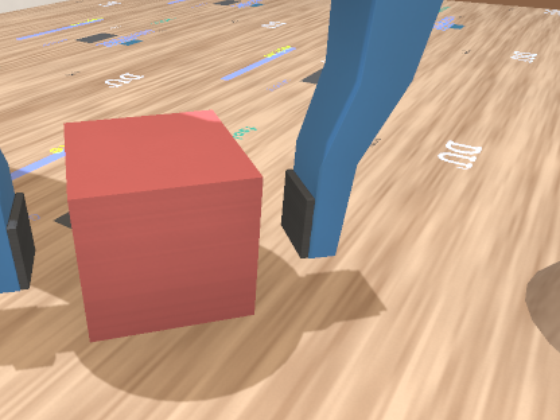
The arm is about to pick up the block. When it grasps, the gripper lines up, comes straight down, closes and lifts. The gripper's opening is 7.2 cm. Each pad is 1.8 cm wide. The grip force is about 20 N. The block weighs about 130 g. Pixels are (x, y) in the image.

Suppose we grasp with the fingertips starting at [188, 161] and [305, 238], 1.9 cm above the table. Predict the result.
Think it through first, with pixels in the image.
Way in: clear.
The fingers overlap it by 3.1 cm from their tips.
They only catch its edge, so the first finger pushes it aside.
Answer: A finger catches its edge, and pushes it aside.
